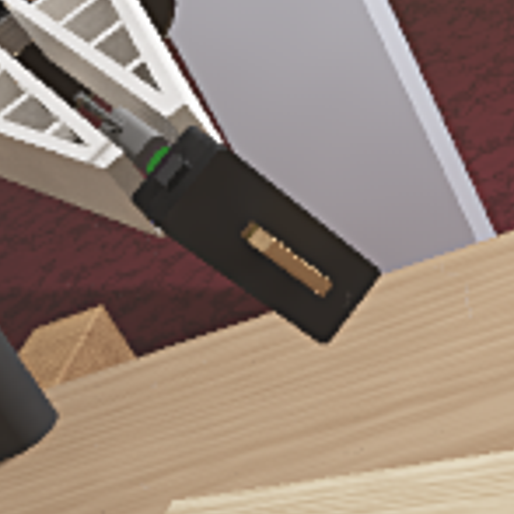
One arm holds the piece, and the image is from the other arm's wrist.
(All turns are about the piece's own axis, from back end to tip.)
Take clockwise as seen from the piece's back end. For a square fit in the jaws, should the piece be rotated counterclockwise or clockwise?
counterclockwise
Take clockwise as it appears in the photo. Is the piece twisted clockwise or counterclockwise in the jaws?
counterclockwise
